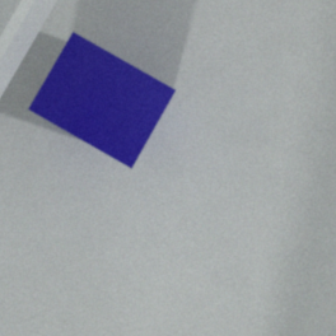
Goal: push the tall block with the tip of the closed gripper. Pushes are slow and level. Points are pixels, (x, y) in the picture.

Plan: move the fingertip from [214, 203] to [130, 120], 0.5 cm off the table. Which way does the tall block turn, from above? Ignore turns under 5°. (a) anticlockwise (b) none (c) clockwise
b
